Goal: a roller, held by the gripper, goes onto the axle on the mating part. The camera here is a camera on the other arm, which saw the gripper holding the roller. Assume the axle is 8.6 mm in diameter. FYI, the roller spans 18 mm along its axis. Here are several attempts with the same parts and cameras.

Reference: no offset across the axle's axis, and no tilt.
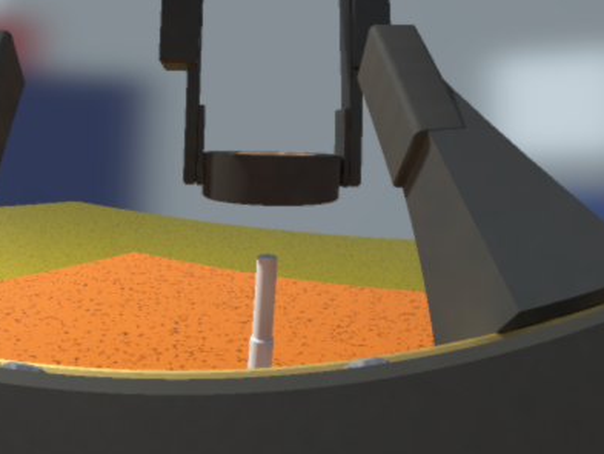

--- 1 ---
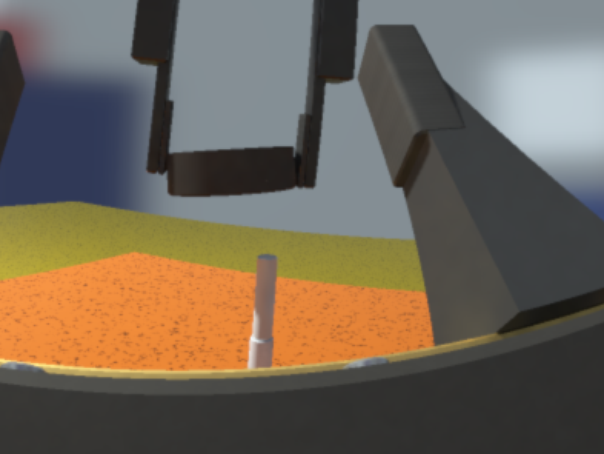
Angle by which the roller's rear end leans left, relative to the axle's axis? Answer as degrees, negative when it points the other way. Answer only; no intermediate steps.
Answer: 5.2

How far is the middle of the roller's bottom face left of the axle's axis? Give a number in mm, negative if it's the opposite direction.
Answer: 16.5

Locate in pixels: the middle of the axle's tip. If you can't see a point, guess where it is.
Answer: (267, 256)

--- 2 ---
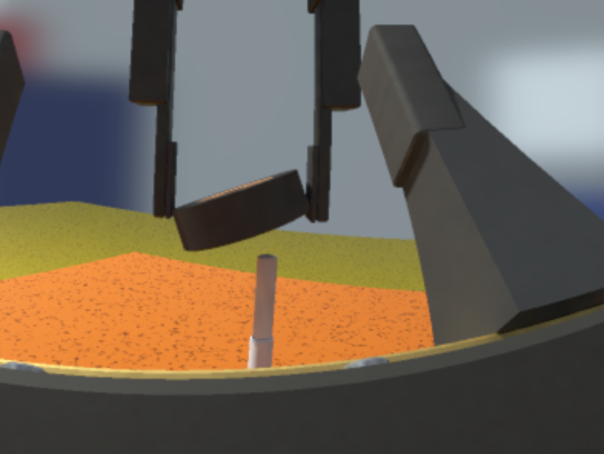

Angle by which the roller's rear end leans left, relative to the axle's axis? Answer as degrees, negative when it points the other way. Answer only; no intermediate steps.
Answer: 20.4

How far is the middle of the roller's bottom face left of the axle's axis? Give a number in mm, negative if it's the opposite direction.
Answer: 9.1

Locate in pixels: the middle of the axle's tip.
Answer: (267, 256)

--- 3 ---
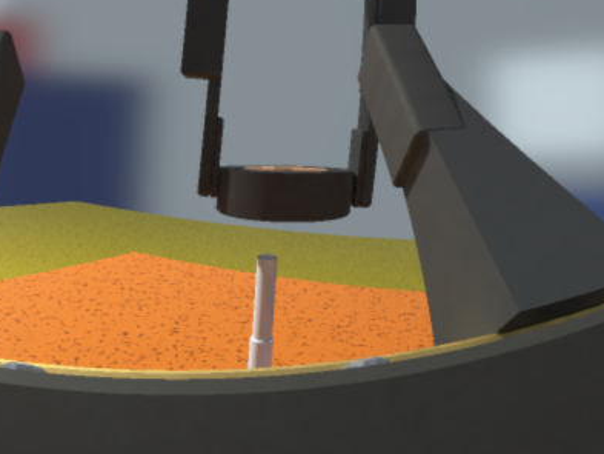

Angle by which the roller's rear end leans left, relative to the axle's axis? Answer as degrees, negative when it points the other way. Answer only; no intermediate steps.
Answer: 0.0

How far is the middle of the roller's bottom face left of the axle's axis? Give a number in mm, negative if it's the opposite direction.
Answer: -5.6

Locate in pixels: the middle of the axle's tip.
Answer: (267, 256)

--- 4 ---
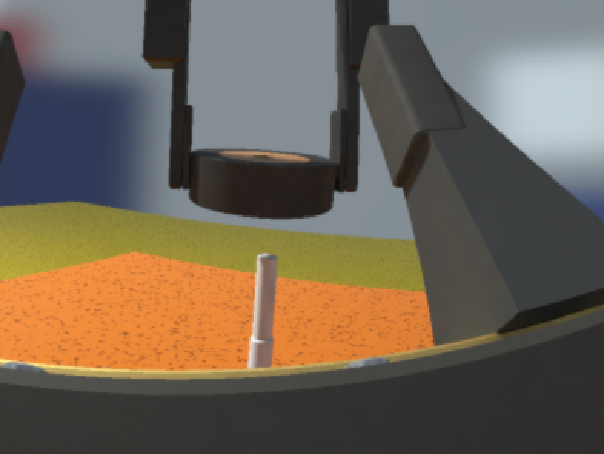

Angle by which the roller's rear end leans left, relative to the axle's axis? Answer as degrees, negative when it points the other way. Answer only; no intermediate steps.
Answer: -2.6

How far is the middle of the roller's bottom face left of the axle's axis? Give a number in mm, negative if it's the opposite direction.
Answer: 3.9

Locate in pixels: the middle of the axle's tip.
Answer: (267, 256)

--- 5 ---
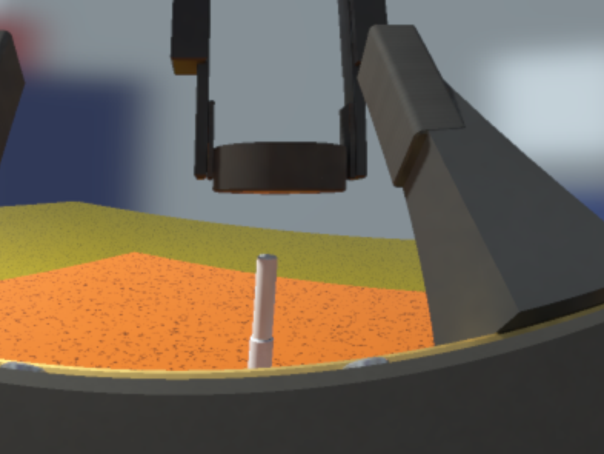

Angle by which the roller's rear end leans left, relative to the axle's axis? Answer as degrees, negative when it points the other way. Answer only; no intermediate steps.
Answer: 1.6

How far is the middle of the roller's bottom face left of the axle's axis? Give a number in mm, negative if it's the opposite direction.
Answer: -3.7

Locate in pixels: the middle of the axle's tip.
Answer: (267, 256)

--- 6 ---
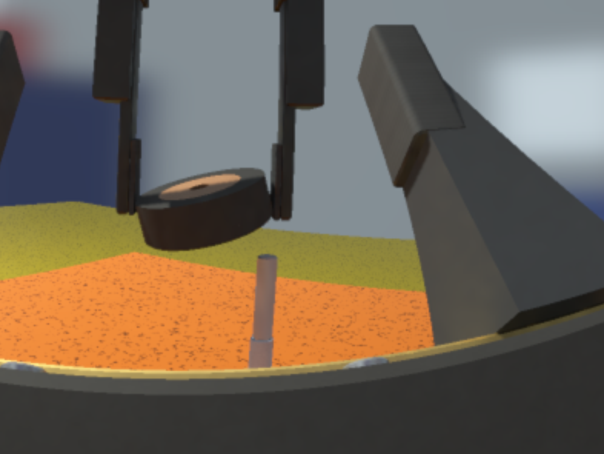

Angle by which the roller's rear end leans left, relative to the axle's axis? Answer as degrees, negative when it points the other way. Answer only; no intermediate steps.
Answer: 14.6

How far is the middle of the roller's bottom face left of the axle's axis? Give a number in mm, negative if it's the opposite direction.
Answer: 25.4

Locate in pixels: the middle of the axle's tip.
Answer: (267, 256)

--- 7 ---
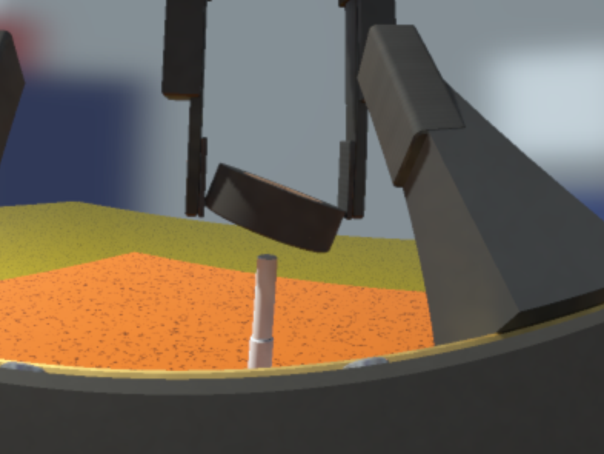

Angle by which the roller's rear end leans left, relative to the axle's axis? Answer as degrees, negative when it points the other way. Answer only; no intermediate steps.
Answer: -19.6

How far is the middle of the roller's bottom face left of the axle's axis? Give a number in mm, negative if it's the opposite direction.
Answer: 1.3

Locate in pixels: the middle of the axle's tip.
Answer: (267, 256)
